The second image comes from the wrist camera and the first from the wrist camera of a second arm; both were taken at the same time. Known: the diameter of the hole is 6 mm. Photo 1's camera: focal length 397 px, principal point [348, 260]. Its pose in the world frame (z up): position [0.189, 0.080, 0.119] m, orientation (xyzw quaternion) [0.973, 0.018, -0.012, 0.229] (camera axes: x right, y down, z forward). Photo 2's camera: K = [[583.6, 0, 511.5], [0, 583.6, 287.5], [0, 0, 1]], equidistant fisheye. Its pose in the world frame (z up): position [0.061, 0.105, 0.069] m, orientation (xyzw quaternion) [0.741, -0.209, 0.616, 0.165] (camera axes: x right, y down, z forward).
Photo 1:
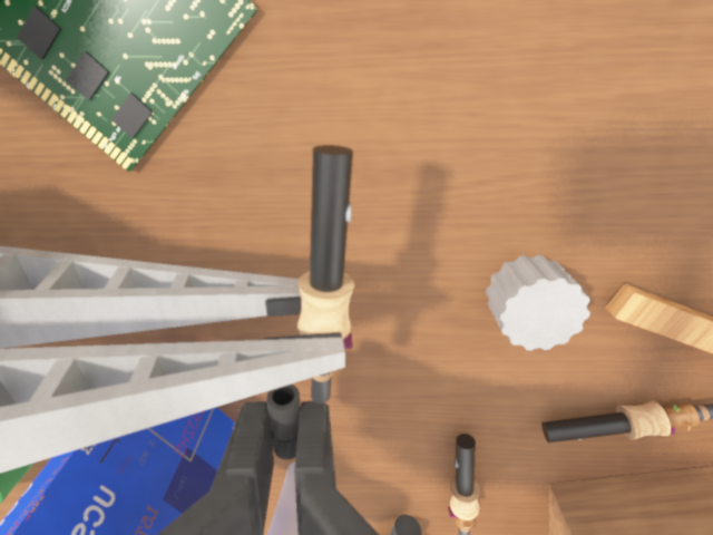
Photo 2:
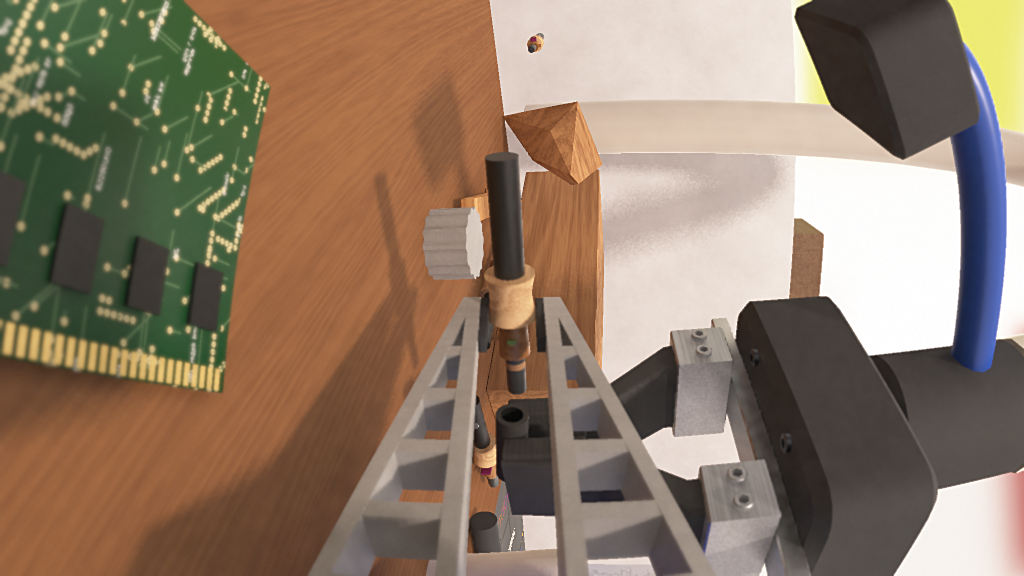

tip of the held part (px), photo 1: [320, 396]
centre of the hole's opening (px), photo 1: [283, 396]
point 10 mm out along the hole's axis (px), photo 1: [280, 370]
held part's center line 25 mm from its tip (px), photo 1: [324, 321]
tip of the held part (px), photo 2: [517, 389]
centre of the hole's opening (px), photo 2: [512, 414]
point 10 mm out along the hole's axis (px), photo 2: [512, 386]
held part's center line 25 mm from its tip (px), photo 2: [512, 311]
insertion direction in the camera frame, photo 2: [-0.02, 0.85, 0.52]
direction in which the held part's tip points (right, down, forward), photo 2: [0.06, 0.88, 0.47]
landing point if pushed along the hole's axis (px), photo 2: [517, 390]
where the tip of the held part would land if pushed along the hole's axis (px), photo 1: [320, 397]
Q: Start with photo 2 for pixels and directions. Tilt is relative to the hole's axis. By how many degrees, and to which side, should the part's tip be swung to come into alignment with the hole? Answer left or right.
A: 4.2 degrees, left
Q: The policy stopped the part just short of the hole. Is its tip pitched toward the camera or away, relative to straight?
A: Its tip is pitched toward the camera.
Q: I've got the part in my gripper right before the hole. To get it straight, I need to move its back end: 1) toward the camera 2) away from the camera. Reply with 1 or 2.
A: 1
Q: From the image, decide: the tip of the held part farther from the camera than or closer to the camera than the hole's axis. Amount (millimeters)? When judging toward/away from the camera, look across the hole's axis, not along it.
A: 10 mm farther
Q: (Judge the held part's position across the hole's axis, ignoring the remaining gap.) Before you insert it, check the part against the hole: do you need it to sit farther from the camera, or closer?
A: Closer
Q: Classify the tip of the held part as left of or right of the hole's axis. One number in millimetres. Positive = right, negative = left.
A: 1
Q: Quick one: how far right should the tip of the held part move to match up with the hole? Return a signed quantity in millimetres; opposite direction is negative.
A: -1
